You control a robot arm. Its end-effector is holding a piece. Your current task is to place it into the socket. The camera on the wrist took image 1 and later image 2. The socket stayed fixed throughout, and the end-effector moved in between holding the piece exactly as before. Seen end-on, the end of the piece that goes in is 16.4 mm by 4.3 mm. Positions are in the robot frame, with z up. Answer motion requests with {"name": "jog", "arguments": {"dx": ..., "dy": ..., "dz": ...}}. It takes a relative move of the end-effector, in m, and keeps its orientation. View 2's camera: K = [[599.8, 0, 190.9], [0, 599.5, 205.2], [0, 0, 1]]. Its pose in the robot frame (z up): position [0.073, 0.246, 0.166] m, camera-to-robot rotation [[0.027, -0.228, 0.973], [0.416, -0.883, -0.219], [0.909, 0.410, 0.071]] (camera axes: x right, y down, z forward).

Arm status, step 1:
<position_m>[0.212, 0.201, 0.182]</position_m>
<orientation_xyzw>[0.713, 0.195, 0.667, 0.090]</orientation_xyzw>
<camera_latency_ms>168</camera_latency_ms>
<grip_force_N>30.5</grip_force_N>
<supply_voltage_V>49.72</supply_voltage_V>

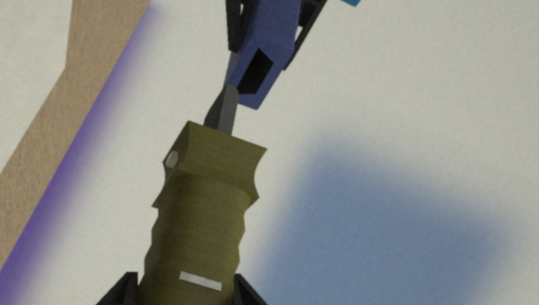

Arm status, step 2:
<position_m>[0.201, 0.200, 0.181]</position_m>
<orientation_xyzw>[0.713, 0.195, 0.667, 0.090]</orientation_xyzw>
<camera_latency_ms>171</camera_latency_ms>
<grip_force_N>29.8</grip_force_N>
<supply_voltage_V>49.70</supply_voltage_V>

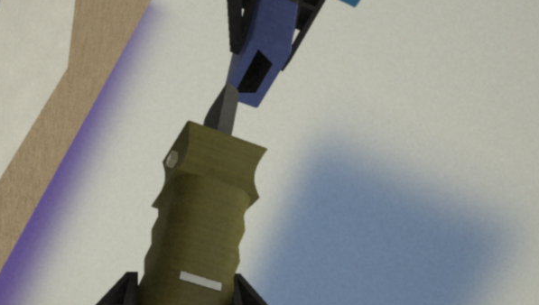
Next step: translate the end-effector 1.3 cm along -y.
{"name": "jog", "arguments": {"dx": 0.000, "dy": -0.013, "dz": 0.000}}
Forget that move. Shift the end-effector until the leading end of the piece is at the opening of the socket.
{"name": "jog", "arguments": {"dx": 0.010, "dy": 0.009, "dz": 0.005}}
